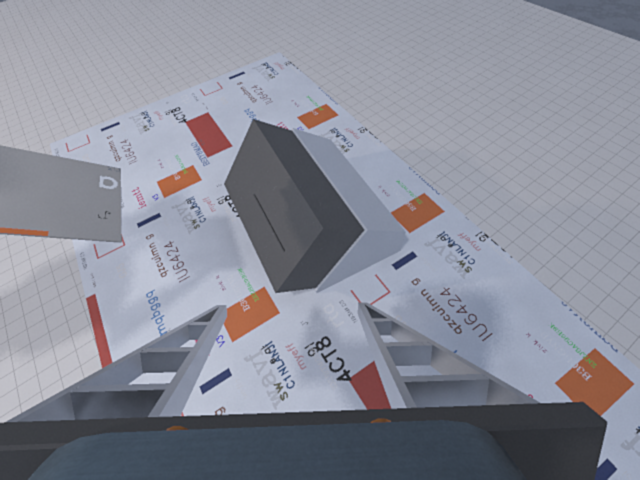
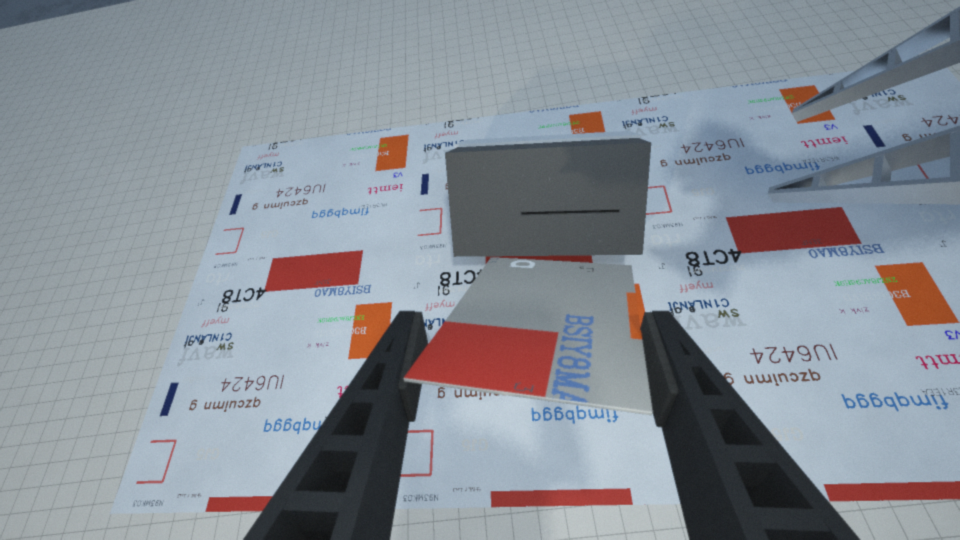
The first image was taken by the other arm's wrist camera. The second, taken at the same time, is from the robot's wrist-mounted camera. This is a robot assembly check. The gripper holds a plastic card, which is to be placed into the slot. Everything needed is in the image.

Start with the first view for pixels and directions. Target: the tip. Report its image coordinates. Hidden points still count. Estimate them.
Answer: (121, 202)
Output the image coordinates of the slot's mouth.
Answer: (268, 221)
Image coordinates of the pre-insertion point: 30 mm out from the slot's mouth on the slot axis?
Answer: (226, 218)
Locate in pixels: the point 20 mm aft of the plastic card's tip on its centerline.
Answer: (71, 195)
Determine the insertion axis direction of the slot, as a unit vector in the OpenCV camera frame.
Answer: [0.73, 0.01, 0.68]
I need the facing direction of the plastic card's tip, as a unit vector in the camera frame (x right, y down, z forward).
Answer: [0.79, 0.09, 0.61]
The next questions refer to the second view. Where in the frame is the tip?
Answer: (558, 261)
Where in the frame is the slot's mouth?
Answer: (569, 212)
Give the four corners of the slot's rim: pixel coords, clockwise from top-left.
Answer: (523, 212), (617, 210), (617, 212), (523, 214)
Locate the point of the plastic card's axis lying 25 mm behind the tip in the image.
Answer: (551, 286)
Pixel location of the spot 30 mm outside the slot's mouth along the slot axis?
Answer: (571, 225)
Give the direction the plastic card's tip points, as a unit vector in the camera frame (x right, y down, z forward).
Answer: [0.26, -0.37, 0.89]
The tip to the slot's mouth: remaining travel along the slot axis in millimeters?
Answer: 85 mm
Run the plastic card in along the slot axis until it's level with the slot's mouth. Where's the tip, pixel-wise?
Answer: (555, 212)
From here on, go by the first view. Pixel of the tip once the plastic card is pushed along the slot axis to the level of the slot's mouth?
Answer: (263, 213)
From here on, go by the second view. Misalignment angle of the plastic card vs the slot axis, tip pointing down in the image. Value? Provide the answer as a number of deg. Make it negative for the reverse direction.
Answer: -1
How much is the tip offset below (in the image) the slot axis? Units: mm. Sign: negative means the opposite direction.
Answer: 0
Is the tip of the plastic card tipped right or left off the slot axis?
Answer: right
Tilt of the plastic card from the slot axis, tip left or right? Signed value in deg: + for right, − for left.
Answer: +7
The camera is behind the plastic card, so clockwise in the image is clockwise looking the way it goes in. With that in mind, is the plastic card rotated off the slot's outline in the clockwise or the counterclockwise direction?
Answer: It's rotated off in the clockwise direction.
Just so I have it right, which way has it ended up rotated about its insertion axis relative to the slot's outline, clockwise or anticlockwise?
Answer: Clockwise
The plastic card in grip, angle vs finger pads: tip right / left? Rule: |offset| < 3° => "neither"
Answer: right
